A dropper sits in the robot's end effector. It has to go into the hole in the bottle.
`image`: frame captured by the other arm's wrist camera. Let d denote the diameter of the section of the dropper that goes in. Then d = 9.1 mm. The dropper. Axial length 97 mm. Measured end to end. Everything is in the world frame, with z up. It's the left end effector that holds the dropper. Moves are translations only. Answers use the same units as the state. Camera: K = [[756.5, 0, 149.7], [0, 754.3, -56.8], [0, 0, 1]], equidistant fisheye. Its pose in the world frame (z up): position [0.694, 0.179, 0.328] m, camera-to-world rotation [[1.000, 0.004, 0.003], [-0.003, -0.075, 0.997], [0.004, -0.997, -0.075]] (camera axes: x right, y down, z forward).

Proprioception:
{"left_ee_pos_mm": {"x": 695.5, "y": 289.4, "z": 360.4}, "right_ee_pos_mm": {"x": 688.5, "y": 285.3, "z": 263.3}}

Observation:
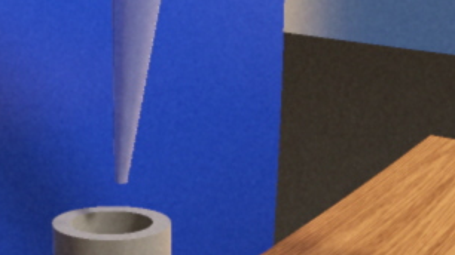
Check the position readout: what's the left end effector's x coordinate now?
695.5 mm
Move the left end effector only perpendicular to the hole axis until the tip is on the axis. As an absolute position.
{"x": 694.1, "y": 288.5, "z": 360.5}
